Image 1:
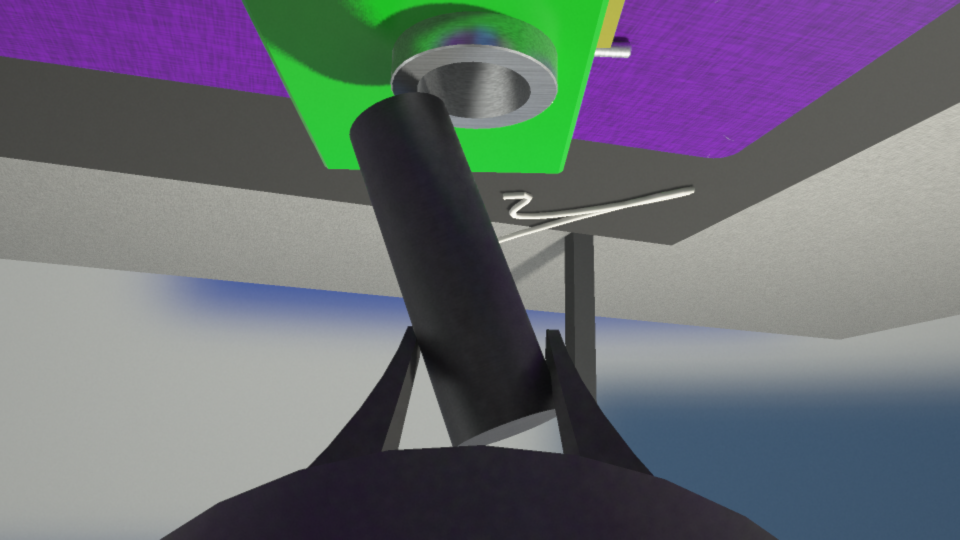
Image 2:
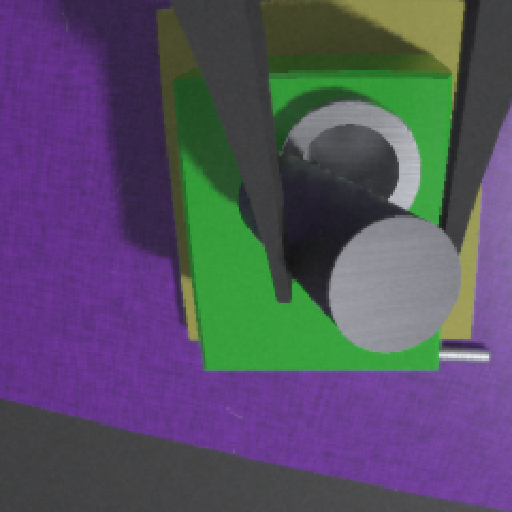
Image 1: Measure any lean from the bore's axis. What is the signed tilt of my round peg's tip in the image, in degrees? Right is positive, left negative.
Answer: -20°
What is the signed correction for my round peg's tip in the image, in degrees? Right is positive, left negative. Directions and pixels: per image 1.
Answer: 20°
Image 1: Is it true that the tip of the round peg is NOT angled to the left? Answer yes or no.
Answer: no
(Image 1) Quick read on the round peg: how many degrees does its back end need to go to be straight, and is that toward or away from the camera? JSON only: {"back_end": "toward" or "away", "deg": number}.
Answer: {"back_end": "away", "deg": 6}
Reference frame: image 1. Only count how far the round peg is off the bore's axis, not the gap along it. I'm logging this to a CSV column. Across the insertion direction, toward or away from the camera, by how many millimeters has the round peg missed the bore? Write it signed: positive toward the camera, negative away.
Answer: -7.6
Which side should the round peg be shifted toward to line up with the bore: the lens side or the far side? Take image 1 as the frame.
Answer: the lens side
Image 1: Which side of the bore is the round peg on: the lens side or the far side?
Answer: the far side
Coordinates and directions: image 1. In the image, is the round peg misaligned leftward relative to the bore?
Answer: Yes
